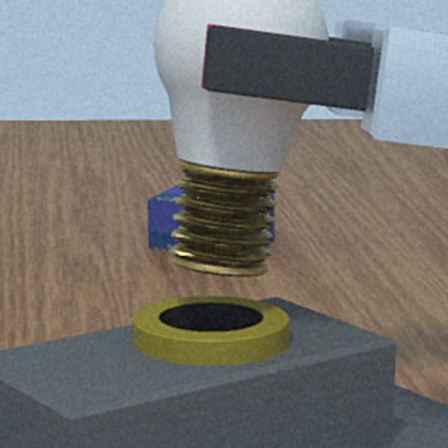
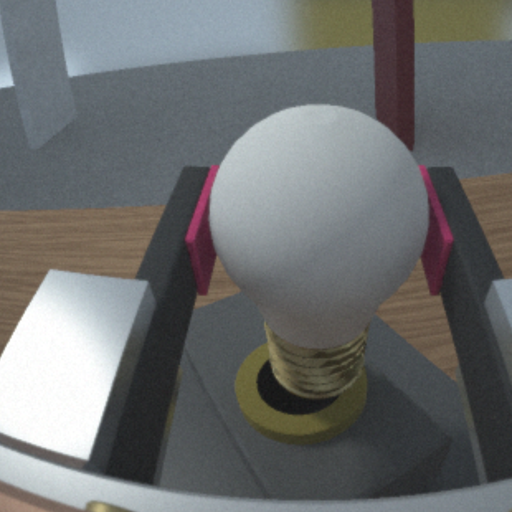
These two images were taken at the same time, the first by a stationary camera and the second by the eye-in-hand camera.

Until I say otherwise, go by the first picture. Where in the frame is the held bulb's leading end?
[218, 266]
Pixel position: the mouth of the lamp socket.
[211, 316]
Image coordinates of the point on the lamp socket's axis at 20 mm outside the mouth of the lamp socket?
[210, 238]
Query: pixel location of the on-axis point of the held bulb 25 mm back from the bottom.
[229, 166]
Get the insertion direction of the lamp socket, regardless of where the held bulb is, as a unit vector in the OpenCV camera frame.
[-0.03, 0.92, 0.40]
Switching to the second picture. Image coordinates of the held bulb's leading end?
[316, 361]
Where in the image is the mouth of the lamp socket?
[300, 379]
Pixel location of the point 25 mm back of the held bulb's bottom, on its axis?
[317, 306]
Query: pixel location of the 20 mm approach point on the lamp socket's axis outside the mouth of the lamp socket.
[294, 336]
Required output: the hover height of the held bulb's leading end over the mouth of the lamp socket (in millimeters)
11.4
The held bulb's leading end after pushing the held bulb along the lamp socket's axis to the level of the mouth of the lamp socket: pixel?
[319, 384]
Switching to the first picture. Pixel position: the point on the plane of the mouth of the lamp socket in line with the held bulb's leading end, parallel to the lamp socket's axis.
[219, 310]
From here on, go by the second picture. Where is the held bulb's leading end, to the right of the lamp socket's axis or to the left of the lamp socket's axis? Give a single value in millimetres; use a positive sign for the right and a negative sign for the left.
5.3
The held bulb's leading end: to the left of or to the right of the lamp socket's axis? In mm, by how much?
5.3 mm right
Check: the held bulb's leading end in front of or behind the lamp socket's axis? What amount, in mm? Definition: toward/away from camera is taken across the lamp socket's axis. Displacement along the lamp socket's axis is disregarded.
2.9 mm in front
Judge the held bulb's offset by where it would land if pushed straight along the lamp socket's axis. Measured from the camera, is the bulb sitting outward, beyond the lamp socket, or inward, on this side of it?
Inward
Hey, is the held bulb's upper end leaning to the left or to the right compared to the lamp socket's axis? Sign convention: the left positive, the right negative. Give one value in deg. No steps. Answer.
-3
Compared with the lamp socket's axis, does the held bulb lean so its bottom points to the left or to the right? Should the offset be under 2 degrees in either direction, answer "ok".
Left
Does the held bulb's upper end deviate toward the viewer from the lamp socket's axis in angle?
Yes
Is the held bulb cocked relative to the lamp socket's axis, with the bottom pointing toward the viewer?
No
